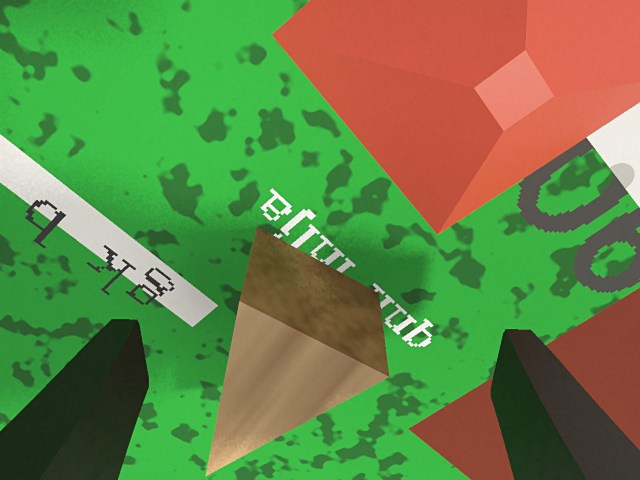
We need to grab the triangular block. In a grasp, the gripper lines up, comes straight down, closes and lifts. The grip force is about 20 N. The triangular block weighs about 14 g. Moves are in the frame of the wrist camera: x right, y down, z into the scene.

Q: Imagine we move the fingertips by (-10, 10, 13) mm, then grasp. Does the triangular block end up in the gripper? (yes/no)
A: yes
